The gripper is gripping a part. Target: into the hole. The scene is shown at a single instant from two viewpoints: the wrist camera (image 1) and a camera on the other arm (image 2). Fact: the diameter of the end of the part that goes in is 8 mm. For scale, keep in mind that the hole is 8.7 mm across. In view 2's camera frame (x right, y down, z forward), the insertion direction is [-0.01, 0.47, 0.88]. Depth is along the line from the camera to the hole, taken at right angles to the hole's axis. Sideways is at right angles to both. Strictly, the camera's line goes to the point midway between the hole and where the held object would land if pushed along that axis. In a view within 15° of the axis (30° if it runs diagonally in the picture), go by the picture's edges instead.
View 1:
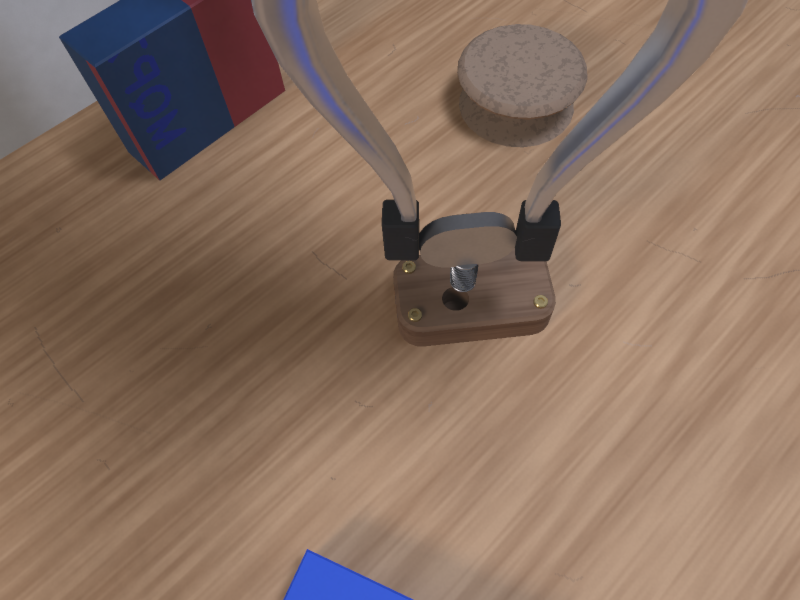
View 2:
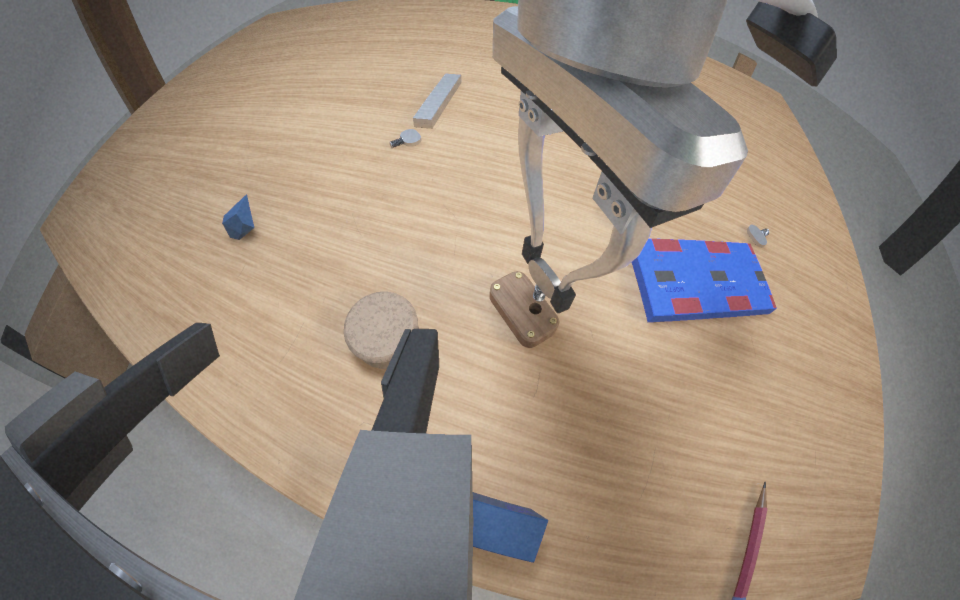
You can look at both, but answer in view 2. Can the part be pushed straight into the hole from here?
Not yet. Move the part 2.0 mm closer to the camera. Then guide it straight in.
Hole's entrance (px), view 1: (455,298)
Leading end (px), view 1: (462,281)
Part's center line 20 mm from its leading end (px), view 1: (466,244)
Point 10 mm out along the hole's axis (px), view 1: (457,283)
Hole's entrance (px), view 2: (535,308)
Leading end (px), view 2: (538,296)
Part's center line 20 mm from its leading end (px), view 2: (544,279)
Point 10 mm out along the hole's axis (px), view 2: (537,301)
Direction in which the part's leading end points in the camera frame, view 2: [-0.01, 0.47, 0.88]
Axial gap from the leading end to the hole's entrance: 13.2 mm
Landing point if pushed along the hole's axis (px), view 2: (535,305)
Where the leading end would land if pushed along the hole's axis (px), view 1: (460,302)
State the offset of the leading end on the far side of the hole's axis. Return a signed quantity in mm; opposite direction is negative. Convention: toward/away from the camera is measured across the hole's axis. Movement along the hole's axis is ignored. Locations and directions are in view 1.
-1.1
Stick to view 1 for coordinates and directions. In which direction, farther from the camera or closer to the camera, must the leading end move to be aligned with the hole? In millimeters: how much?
1.1 mm farther
